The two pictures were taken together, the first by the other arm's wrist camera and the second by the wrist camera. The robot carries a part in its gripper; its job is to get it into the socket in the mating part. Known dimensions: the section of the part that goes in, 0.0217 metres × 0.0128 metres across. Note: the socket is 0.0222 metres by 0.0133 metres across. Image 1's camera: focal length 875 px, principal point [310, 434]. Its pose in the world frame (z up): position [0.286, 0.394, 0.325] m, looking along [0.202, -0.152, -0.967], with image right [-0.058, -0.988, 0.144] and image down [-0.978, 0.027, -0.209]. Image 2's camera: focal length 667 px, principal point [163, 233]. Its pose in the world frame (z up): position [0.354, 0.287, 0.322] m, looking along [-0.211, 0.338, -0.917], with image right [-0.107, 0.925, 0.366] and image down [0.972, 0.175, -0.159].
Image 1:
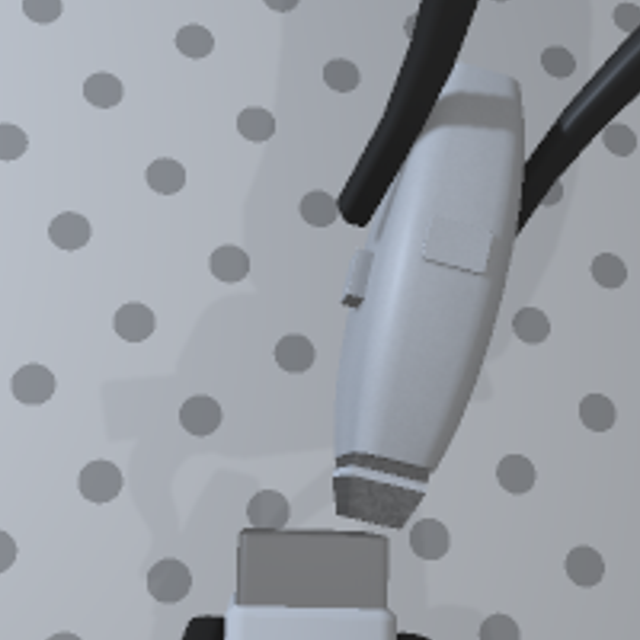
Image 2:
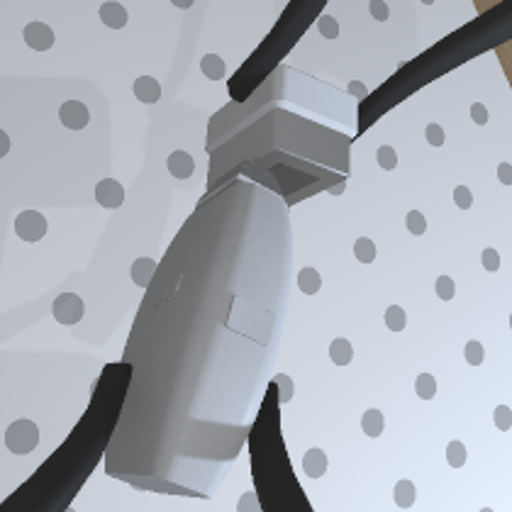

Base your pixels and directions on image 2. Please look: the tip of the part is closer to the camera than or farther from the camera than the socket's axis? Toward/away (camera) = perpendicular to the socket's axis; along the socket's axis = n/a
closer

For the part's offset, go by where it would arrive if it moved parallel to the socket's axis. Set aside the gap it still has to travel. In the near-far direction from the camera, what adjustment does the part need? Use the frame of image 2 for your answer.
Move it farther from the camera.

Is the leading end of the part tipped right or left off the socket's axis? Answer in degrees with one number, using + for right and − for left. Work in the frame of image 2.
9

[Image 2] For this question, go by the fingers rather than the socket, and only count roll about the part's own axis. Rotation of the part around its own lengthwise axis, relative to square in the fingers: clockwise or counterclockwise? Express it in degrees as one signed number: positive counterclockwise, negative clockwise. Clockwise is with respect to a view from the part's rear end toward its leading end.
-29

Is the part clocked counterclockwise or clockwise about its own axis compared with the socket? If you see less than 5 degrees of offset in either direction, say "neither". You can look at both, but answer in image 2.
neither

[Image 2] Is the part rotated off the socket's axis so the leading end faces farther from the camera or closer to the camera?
farther

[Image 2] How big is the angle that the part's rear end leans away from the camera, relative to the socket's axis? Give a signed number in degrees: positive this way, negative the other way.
-7

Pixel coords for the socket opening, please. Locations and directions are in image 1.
[308, 531]

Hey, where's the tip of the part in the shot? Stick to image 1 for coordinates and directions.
[367, 521]

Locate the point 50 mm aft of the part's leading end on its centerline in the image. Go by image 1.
[429, 251]

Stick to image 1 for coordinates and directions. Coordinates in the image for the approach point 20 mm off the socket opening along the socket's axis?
[311, 419]

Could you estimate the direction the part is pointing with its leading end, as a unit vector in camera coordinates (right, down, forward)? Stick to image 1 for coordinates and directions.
[-0.23, 0.97, -0.09]

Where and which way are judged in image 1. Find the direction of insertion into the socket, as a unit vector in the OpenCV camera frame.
[-0.03, 1.00, -0.09]

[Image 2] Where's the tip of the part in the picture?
[244, 178]

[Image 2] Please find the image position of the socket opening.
[274, 184]

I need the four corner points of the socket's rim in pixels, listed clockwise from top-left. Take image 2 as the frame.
[230, 190], [279, 162], [321, 178], [269, 204]

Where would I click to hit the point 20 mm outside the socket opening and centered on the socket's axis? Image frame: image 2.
[269, 255]

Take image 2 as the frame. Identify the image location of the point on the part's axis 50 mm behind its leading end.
[190, 361]

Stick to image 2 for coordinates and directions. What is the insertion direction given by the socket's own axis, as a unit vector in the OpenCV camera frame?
[0.12, -0.93, 0.35]

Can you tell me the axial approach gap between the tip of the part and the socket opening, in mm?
2.0 mm

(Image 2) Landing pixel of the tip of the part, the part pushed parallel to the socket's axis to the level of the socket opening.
[245, 171]

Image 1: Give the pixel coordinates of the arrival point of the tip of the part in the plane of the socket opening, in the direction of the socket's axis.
[367, 533]
